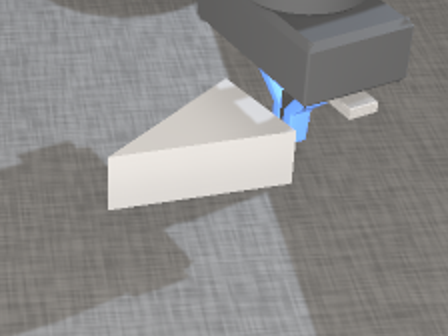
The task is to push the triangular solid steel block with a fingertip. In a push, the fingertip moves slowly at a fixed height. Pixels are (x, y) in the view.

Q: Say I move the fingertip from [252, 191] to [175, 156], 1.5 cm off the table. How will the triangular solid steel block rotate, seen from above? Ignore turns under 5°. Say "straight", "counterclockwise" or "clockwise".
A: clockwise
